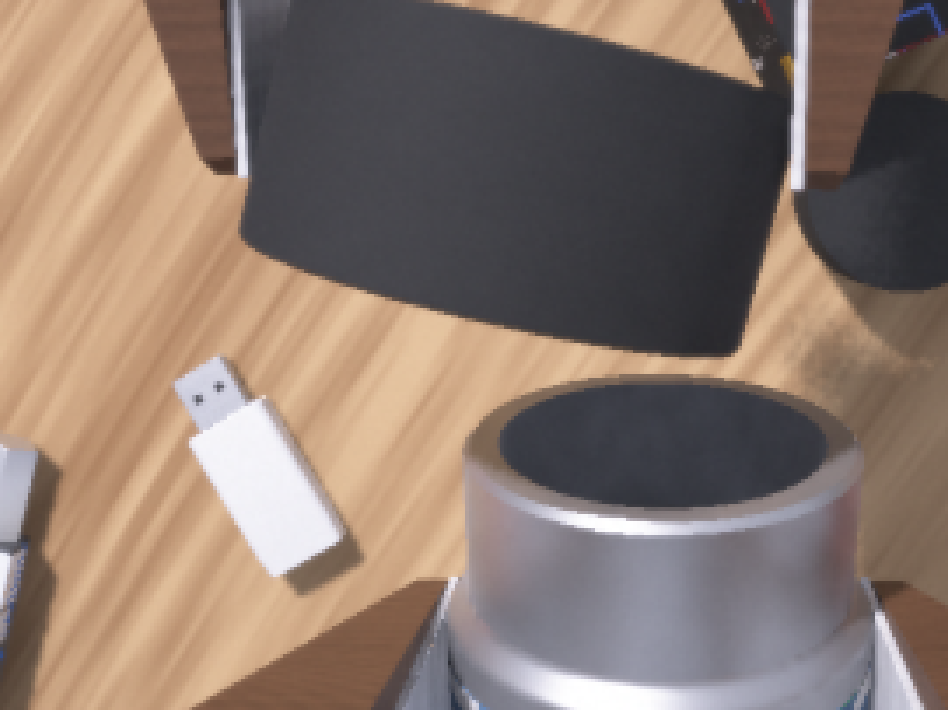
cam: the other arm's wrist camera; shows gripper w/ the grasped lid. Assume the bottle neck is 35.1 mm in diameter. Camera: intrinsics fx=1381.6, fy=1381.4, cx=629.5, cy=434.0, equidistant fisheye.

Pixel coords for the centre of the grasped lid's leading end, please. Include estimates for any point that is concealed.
[489, 287]

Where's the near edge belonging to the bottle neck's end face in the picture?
[675, 522]

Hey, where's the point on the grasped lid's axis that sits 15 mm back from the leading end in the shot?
[536, 97]

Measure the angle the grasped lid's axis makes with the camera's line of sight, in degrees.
83°

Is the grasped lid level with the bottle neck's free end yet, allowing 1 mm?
No

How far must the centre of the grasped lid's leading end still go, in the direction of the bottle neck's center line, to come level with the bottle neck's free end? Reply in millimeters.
16.3 mm

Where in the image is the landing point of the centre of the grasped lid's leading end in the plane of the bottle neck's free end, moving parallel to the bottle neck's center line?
[495, 481]

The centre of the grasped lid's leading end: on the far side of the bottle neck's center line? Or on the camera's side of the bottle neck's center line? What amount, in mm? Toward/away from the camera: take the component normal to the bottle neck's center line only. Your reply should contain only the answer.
Camera's side, 8.9 mm

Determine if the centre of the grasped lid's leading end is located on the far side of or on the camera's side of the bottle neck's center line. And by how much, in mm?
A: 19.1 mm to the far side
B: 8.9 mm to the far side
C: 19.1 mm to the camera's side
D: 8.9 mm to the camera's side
D

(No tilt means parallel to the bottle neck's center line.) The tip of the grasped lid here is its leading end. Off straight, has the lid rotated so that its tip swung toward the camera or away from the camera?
Toward the camera

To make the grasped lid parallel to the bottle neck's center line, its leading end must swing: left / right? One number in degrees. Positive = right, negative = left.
14

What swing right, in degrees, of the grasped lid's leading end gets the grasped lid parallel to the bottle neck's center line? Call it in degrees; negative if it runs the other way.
14

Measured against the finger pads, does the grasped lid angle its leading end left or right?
Left
